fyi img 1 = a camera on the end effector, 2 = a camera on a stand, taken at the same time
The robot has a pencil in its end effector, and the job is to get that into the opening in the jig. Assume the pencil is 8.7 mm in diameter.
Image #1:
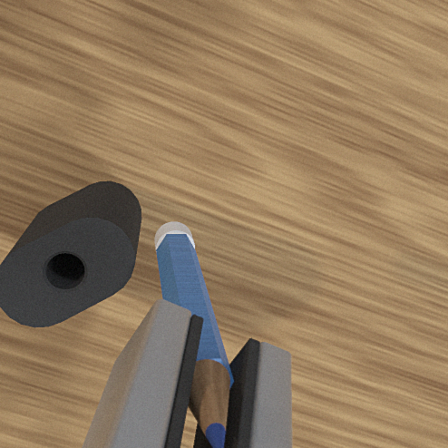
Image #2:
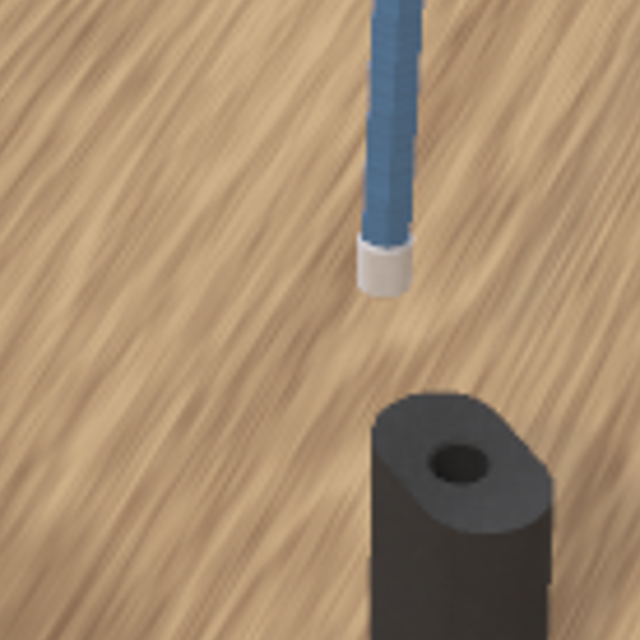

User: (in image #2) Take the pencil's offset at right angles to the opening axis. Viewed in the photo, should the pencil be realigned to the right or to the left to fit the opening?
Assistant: Right

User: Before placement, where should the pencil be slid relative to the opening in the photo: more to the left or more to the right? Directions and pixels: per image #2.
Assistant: It should be slid more to the right.

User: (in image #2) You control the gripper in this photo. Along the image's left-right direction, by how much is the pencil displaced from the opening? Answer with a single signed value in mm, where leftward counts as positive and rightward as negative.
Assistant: +12.5 mm

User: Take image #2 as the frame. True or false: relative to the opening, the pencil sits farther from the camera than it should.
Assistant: True

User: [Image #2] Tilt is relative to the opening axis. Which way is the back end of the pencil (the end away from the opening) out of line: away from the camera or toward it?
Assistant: Away from the camera

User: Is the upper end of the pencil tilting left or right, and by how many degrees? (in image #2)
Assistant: Right, 1.8 degrees

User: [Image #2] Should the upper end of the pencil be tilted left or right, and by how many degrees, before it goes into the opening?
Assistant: Left, 1.8 degrees
